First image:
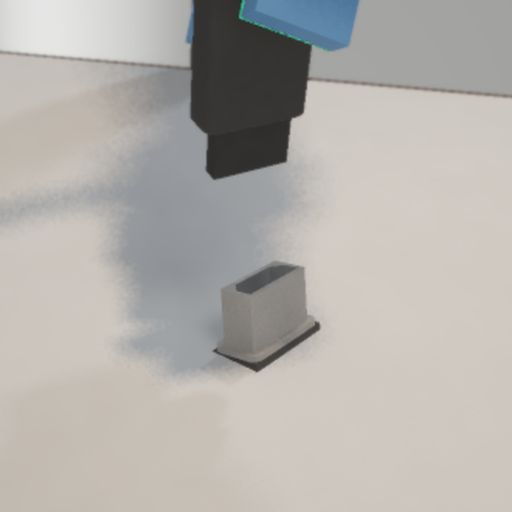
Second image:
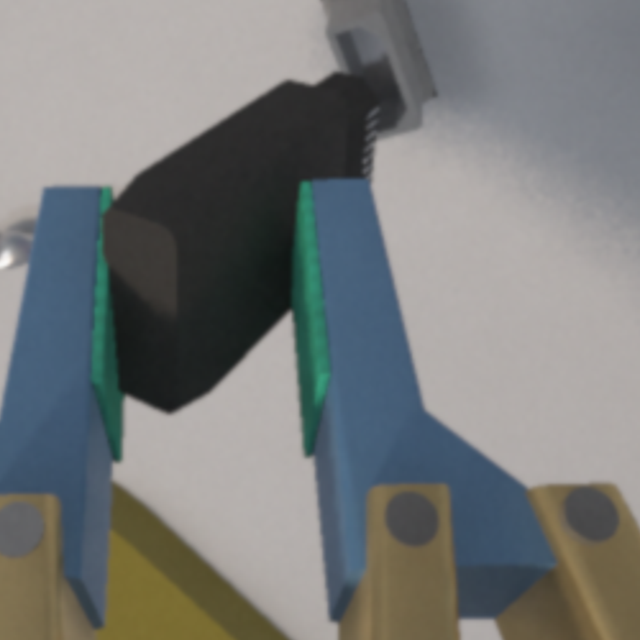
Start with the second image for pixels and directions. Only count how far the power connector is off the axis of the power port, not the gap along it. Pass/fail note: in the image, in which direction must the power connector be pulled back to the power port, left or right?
Right
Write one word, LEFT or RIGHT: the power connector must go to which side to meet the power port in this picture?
RIGHT
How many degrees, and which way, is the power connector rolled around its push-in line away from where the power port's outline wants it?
23° clockwise.
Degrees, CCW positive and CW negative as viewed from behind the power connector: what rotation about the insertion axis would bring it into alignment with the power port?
23°
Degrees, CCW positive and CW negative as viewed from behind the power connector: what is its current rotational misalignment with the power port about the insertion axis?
-23°
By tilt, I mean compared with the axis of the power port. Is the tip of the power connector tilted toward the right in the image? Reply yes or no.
yes
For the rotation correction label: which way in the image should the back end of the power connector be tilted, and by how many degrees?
Right, 22°
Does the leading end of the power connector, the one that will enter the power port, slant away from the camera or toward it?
away
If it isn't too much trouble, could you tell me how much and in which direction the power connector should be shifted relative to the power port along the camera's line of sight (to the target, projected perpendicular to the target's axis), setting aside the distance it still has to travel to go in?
4.2 mm away from the camera
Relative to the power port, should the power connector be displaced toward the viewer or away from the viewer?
Away from the viewer
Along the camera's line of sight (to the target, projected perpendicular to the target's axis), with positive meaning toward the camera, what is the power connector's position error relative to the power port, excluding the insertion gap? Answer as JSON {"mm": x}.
{"mm": 4.2}
